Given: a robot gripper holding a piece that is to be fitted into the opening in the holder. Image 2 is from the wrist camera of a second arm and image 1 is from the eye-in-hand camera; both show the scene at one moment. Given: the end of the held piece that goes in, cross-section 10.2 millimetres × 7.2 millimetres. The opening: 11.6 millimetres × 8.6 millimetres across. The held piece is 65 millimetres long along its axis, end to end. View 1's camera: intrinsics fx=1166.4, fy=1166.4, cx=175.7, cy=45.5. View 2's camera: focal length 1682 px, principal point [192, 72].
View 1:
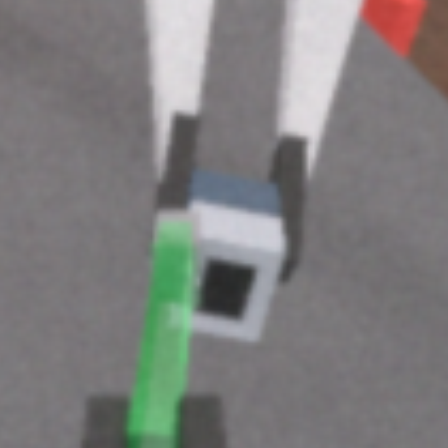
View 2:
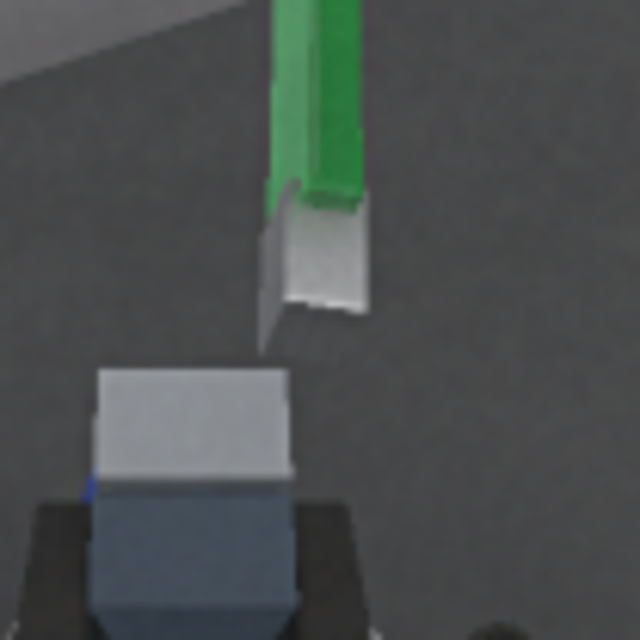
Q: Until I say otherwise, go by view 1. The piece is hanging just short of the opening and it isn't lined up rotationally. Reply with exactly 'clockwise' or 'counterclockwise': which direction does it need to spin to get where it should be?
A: clockwise
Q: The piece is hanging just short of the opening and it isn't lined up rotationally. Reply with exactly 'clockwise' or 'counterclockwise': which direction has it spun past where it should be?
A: counterclockwise
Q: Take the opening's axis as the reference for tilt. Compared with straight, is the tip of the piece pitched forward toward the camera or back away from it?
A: The tip is pitched back away from the camera.
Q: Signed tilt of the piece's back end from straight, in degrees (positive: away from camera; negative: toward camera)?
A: -8.0°
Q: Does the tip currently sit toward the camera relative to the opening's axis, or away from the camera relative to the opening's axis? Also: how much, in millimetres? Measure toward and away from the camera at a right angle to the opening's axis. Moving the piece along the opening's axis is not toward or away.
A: Toward, 12.5 mm
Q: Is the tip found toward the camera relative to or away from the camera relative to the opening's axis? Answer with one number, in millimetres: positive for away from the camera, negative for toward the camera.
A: -12.5
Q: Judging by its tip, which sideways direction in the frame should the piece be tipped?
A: Left
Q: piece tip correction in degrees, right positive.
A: -1.5
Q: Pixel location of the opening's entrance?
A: [225, 289]
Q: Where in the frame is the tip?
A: [179, 238]
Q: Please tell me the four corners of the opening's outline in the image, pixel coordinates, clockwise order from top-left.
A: [208, 257], [257, 267], [241, 321], [193, 311]
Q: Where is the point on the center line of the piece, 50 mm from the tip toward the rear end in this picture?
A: [158, 414]
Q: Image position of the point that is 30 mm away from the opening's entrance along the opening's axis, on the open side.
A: [227, 410]
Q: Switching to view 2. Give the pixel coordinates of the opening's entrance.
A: [192, 433]
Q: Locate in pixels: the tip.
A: [311, 333]
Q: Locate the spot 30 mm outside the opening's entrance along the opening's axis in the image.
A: [192, 187]
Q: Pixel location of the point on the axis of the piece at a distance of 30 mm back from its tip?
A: [314, 67]
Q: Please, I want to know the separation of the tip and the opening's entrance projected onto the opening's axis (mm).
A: 3.2 mm
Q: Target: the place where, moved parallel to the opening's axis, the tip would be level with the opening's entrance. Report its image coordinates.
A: [313, 363]
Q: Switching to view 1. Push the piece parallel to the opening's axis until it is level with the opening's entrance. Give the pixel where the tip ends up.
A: [179, 227]
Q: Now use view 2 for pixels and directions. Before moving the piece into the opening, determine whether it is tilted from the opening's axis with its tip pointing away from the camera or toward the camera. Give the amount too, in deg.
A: Away, 7.4°
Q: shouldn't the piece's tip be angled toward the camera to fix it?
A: yes
